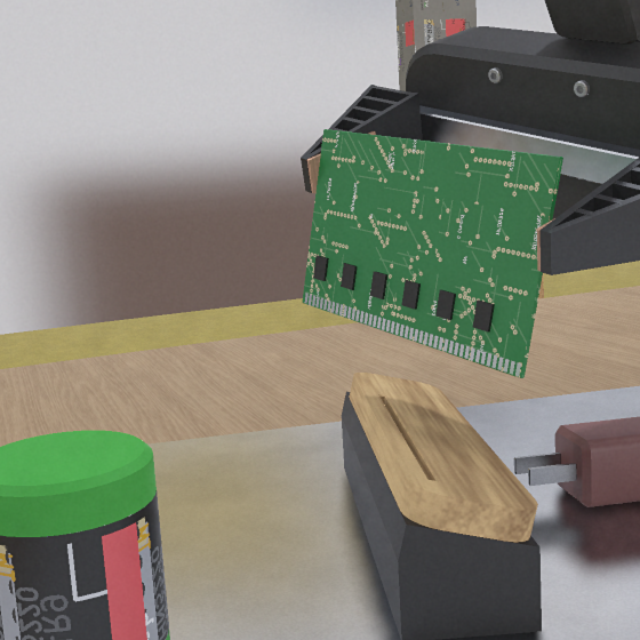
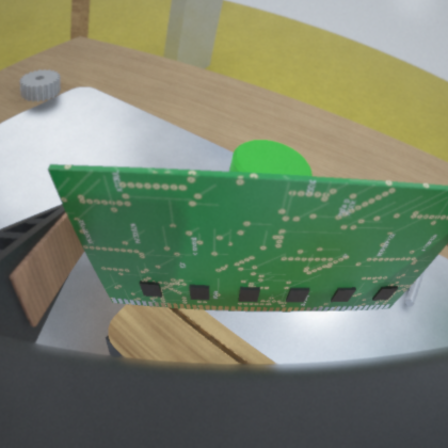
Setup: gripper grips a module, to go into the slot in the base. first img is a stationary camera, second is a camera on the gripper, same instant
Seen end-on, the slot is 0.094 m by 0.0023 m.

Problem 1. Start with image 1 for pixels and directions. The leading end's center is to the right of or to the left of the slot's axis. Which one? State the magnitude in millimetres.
Left, 7.7 mm
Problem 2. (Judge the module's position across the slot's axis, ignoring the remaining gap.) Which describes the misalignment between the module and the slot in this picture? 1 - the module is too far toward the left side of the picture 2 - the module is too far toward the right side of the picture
1
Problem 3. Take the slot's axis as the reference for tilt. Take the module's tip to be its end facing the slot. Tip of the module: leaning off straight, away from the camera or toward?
Away
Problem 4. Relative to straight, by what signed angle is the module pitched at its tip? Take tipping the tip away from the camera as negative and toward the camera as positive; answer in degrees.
-3°
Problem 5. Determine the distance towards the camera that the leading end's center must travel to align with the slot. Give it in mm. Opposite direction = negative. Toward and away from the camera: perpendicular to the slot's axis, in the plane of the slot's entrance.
-13.6
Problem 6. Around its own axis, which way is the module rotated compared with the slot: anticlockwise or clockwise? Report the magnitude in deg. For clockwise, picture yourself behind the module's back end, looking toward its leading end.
Anticlockwise, 37°
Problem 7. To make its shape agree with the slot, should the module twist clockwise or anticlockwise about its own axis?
Clockwise
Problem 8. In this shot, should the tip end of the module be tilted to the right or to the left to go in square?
It should be tilted to the left.
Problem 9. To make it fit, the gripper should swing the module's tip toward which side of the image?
Left
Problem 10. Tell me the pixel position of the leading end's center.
x=399, y=336
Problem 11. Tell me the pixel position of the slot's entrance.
x=403, y=431
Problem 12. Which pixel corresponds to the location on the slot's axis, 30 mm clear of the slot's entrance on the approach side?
x=423, y=343
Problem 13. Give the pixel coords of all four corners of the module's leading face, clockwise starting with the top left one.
x=306, y=304, x=309, y=304, x=517, y=375, x=513, y=376
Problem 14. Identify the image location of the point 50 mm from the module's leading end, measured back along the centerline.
x=423, y=175
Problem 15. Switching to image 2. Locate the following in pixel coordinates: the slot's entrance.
x=256, y=371
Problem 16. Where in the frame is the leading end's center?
x=255, y=309
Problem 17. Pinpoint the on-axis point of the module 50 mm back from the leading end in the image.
x=280, y=211
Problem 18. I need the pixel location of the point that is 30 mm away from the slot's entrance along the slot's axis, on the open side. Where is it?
x=265, y=357
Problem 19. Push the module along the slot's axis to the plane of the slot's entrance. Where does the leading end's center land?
x=248, y=335
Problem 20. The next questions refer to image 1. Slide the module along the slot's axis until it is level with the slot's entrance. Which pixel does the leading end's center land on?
x=378, y=436
